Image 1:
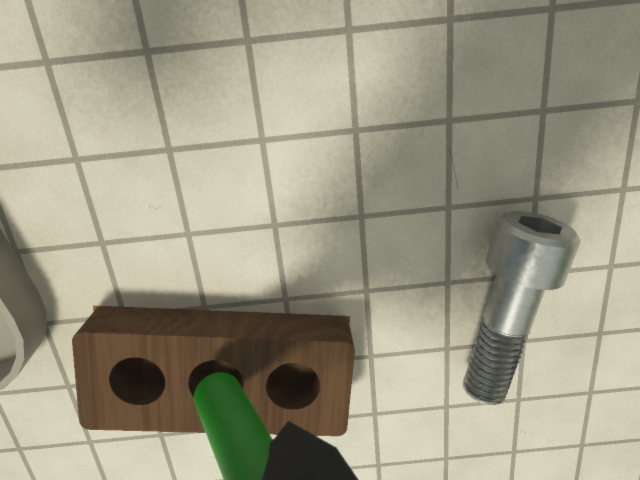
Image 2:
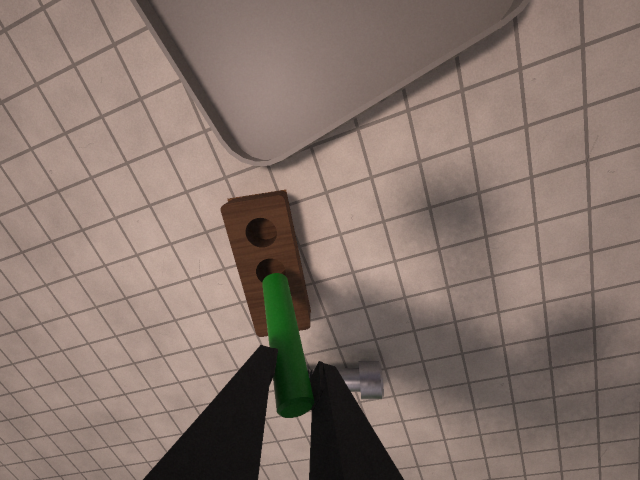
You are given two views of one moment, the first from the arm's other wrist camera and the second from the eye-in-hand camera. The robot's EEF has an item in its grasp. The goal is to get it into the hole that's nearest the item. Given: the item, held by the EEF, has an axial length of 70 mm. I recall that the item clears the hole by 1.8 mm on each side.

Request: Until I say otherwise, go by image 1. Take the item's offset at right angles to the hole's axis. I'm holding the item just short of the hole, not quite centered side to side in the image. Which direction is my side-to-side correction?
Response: Leftward.
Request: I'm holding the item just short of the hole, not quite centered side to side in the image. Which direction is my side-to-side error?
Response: Rightward.
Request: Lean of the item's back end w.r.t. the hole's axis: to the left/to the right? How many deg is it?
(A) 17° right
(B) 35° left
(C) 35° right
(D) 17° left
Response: A
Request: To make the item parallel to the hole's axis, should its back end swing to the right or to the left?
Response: Left
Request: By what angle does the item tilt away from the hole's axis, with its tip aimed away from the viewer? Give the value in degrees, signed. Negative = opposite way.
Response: +13
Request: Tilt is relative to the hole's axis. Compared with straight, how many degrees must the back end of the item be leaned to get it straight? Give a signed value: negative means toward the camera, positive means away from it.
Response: +13°
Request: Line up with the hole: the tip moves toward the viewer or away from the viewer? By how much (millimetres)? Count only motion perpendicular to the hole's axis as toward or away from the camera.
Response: 4 mm away
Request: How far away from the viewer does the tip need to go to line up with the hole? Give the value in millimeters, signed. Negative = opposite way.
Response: +4
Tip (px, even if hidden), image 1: [216, 393]
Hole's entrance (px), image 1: [215, 384]
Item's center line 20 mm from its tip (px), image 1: [231, 423]
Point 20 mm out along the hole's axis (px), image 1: [206, 423]
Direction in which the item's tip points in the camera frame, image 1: [-0.38, -0.16, 0.91]
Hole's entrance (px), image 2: [270, 272]
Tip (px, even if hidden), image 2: [274, 281]
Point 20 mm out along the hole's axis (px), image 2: [266, 287]
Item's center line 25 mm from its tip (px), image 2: [280, 315]
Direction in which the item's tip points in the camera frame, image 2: [-0.25, -0.58, 0.78]
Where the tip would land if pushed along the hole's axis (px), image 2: [276, 273]
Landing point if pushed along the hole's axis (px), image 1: [221, 375]
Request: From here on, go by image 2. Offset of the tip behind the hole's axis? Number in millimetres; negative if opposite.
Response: 0
